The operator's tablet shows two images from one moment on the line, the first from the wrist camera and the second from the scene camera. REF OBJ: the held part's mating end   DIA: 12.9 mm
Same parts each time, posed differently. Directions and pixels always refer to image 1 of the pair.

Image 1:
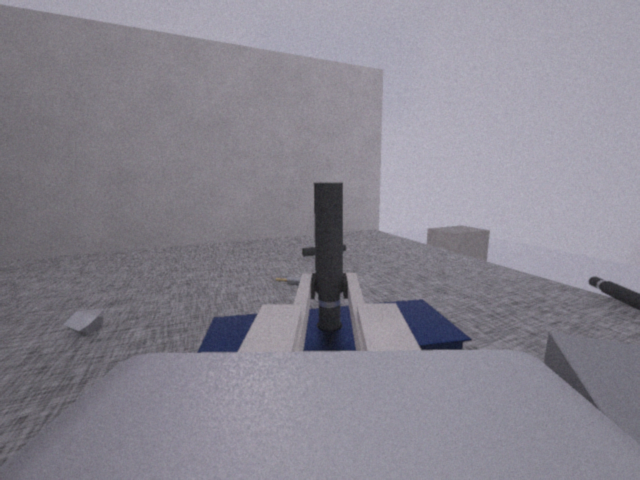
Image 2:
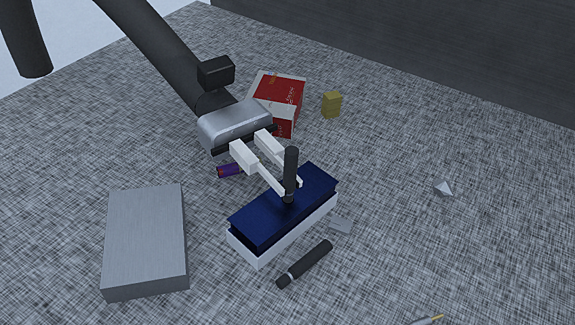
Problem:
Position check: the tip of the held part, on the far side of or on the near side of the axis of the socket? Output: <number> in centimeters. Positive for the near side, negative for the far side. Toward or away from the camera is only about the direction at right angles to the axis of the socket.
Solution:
0.0

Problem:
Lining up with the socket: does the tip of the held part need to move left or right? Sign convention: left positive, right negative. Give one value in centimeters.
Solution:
0.0

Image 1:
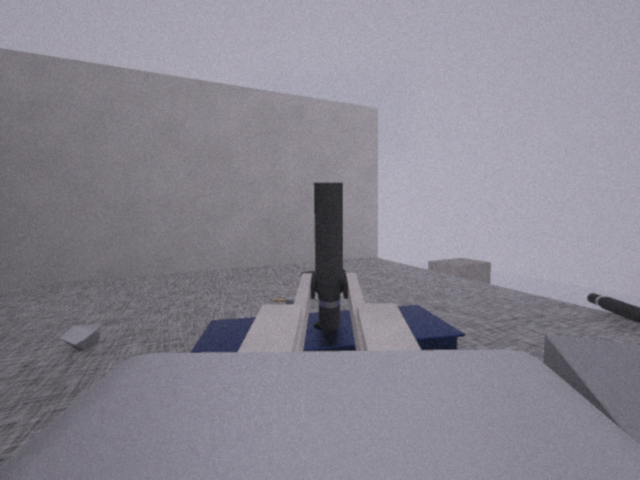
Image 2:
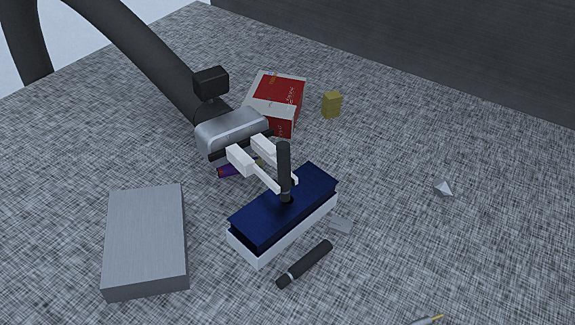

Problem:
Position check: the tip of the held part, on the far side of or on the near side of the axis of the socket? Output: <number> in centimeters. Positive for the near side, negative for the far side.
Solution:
0.2

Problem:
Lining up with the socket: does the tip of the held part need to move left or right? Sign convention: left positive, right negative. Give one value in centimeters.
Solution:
0.2

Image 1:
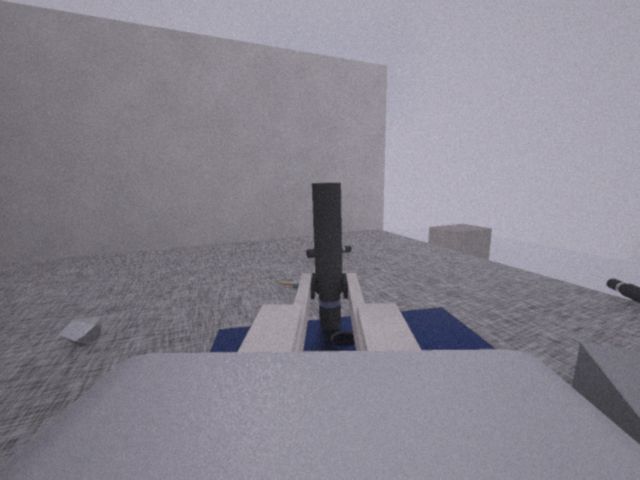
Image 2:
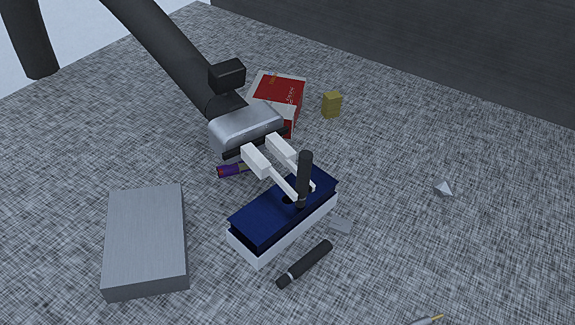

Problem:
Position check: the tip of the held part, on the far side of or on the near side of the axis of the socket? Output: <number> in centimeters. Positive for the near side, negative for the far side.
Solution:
-1.4

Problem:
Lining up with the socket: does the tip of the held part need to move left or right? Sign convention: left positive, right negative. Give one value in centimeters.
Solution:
-0.8

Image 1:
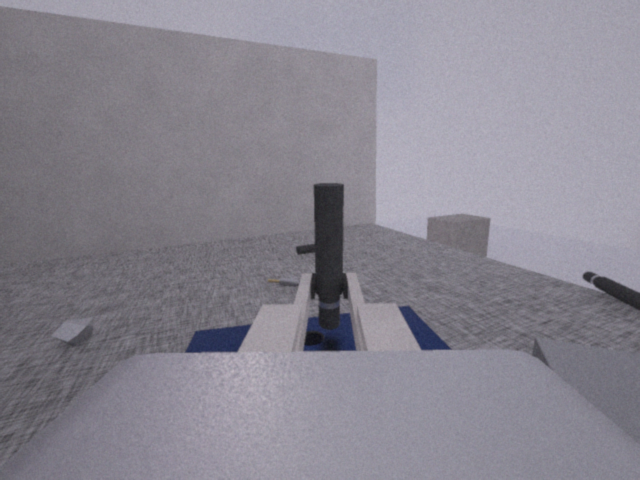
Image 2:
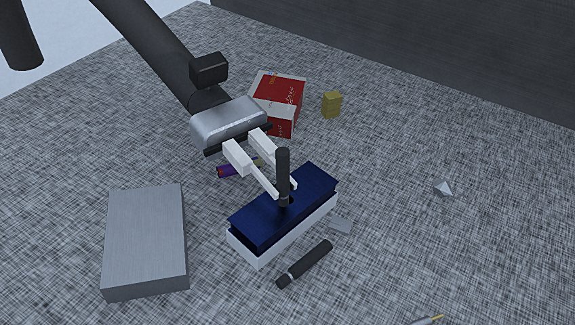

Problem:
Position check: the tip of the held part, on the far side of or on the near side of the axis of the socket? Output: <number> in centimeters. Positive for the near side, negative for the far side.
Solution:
-0.5

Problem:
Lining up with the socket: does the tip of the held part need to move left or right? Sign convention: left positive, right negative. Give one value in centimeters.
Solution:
1.1

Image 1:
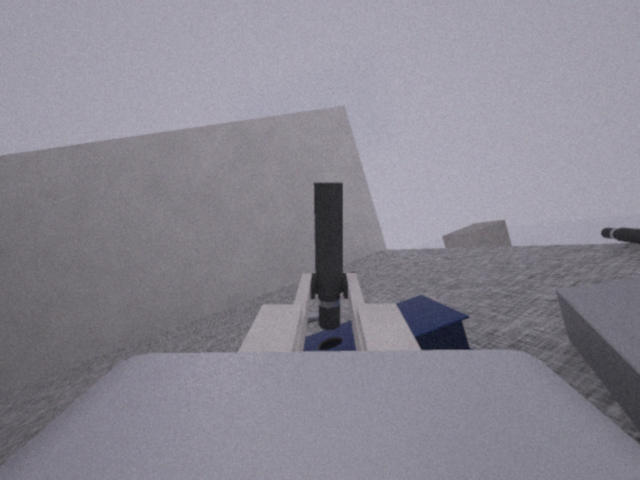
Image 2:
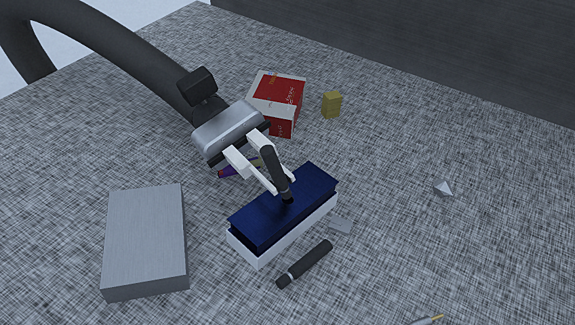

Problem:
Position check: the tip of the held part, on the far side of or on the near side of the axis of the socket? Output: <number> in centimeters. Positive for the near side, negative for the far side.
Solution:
-0.1

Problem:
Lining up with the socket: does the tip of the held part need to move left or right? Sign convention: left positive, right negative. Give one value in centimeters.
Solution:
0.3

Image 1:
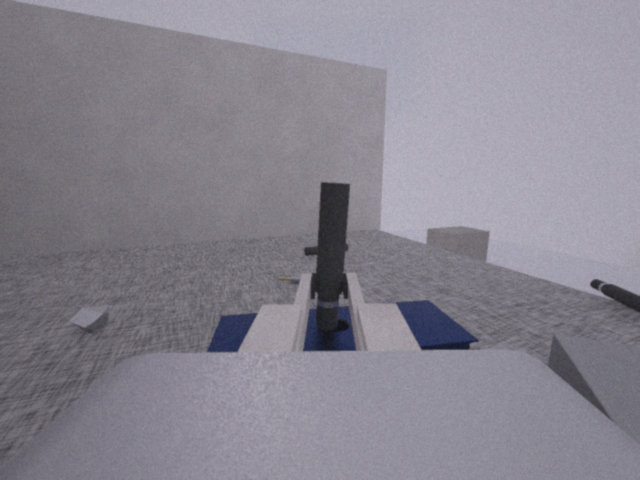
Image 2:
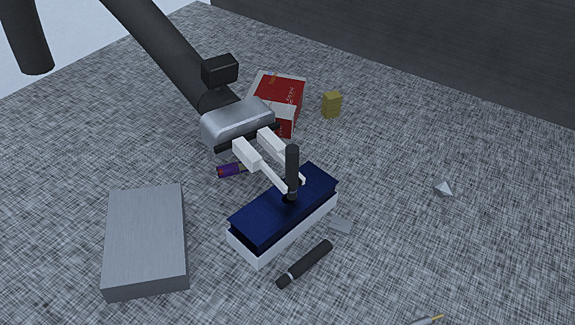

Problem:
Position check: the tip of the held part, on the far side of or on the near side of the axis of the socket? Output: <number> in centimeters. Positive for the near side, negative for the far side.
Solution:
0.1

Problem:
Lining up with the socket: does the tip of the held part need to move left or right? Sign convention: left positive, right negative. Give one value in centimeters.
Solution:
-0.6
